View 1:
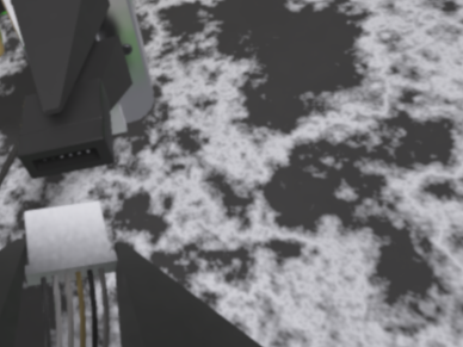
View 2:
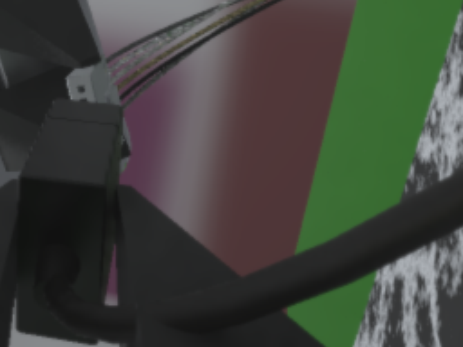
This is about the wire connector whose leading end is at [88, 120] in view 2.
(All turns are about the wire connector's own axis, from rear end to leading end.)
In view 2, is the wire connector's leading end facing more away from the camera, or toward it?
Toward
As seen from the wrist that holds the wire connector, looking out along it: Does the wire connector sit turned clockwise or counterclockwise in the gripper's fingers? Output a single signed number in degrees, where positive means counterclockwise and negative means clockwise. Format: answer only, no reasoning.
3
